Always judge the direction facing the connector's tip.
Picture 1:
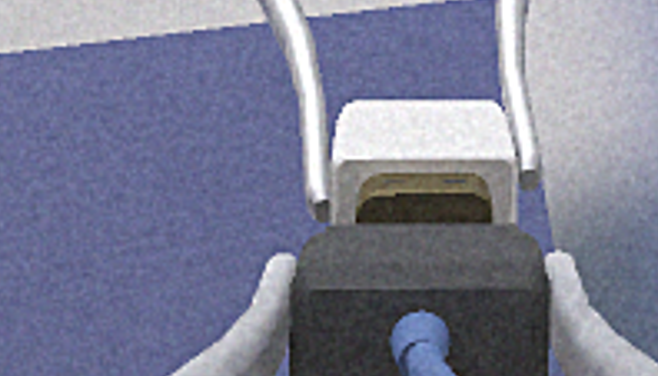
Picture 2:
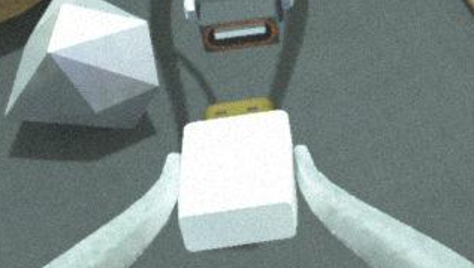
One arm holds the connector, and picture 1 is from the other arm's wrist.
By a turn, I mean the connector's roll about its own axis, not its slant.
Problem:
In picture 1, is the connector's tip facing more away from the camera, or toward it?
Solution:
Toward
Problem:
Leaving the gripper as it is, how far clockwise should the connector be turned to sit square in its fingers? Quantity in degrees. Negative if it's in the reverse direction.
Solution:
-8
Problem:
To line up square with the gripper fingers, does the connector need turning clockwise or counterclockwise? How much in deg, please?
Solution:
8° counterclockwise
